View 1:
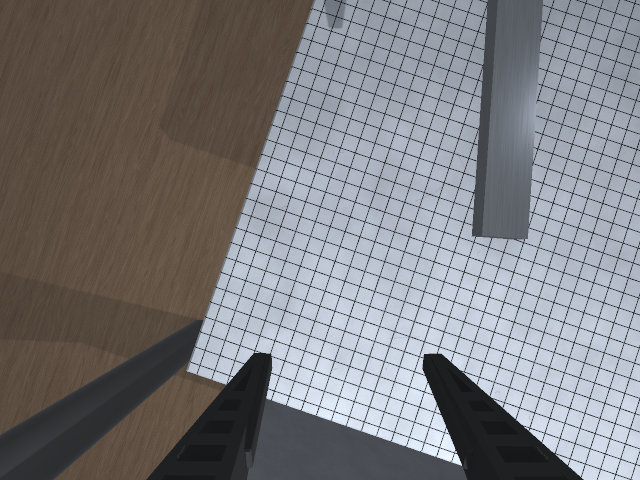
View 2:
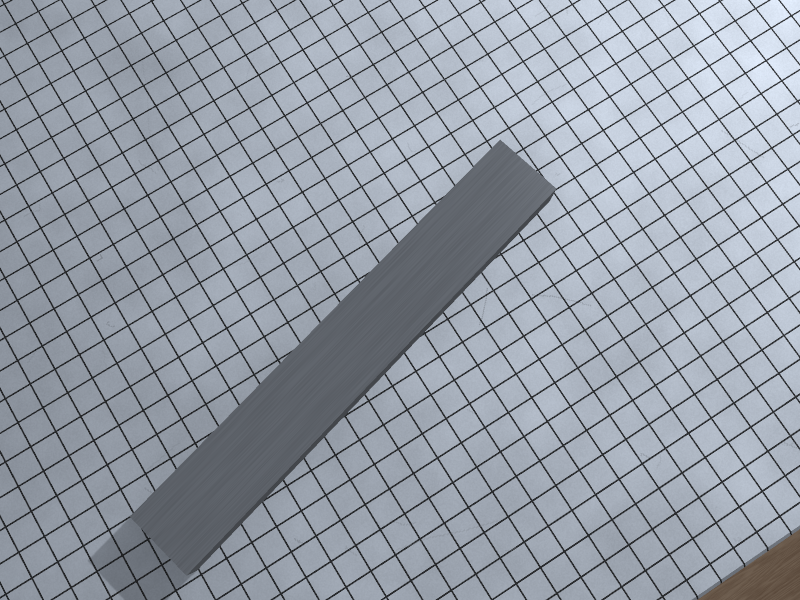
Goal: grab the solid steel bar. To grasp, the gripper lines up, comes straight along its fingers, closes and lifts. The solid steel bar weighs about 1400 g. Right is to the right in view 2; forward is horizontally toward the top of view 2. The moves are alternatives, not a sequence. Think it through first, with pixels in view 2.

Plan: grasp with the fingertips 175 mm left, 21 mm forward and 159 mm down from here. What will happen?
Open fingertips: (413, 191) and (501, 259)
Their height above the table: 9 mm
Way in: clear.
The fingers overlap it by 11 mm from their tips.
Width at the pads: 37 mm
Once gripped, the pads press on it head-on.
Weight: about 1400 g
Center of mass: (352, 349)
That's more twist than the pads can resist.
Answer: It swings in the fingers, since they grip too far from its center of mass.

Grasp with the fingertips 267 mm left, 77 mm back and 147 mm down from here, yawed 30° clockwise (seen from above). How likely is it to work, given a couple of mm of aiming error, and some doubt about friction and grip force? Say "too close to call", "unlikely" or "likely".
Open fingertips: (239, 366) and (279, 482)
Their height above the table: 22 mm
Way in: clear.
Between the pads: nothing. They close 2 mm short of it.
Answer: unlikely
